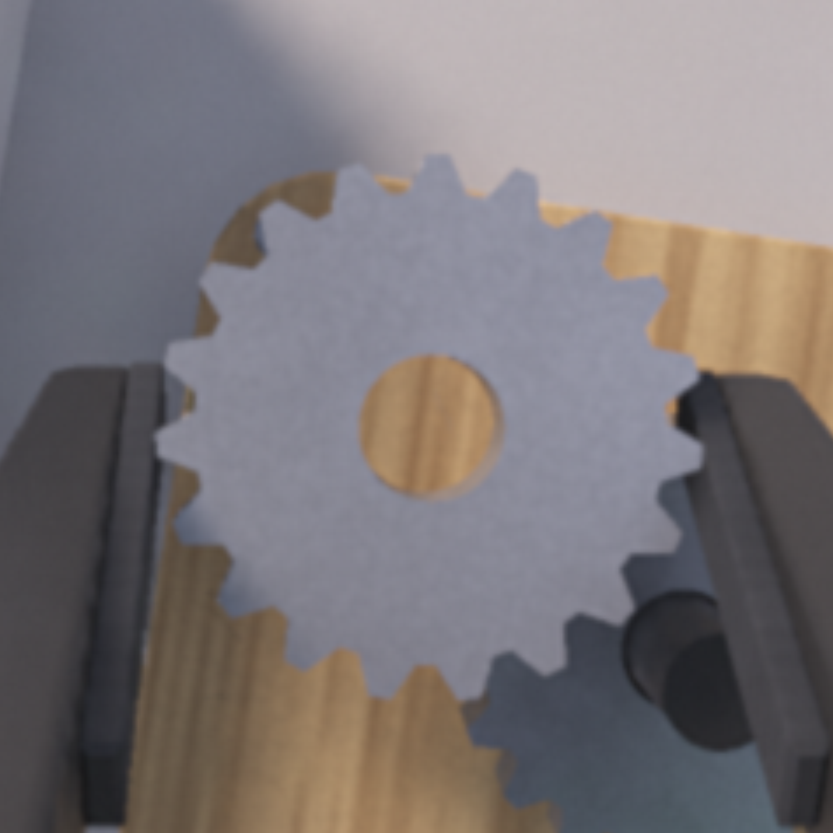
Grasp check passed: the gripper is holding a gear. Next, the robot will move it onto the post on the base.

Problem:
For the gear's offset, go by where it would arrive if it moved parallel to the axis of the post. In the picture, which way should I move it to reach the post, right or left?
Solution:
right

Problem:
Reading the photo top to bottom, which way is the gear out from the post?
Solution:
Toward the top

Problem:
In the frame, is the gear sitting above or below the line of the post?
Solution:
Above

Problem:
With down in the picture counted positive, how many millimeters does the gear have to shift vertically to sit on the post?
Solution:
18.2 mm
